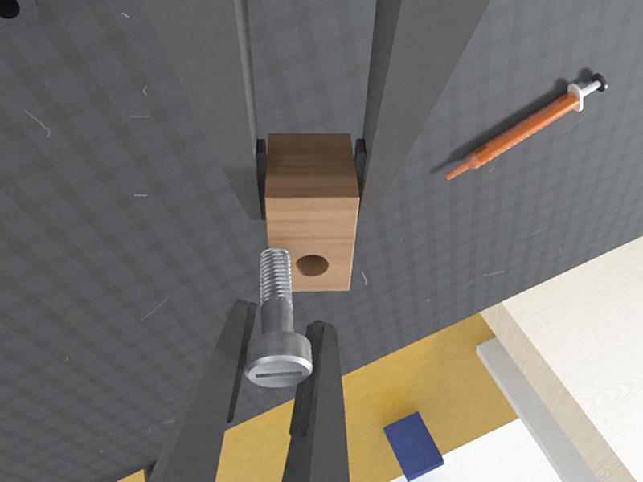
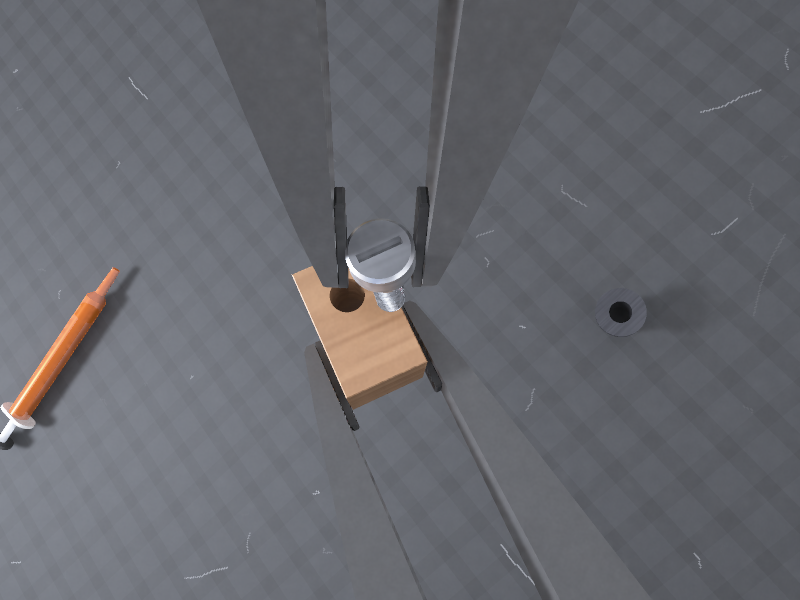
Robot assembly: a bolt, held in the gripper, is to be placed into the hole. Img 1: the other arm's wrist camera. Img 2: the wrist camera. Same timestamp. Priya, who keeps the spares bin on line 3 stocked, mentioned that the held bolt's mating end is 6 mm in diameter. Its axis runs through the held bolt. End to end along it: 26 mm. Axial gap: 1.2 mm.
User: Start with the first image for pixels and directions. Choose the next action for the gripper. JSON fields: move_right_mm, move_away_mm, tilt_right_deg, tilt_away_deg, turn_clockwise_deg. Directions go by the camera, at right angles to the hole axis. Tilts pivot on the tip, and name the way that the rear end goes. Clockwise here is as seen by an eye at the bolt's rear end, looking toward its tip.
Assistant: {"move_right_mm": 7.6, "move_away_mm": 4.6, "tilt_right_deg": -3, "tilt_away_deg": -4, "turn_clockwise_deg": 0}
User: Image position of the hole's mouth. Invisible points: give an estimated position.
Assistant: (311, 265)
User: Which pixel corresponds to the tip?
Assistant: (274, 256)
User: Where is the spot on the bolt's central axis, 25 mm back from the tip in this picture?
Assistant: (278, 371)
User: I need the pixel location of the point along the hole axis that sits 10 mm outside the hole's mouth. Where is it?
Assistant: (313, 304)
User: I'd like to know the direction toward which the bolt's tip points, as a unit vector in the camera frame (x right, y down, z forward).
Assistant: [-0.09, -0.76, 0.64]
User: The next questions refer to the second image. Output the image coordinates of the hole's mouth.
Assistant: (347, 295)
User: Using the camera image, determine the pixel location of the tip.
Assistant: (390, 298)
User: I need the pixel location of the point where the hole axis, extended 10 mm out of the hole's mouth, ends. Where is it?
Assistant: (343, 280)
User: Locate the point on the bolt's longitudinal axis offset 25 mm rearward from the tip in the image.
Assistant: (379, 250)
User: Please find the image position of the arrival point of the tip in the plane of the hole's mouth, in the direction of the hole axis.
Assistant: (390, 300)
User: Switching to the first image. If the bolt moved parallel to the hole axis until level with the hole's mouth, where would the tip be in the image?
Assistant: (274, 251)
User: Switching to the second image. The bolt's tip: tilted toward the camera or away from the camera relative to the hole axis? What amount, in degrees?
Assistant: toward, 3 deg
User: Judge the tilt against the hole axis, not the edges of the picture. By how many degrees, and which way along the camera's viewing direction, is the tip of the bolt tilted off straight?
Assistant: 3° toward the camera
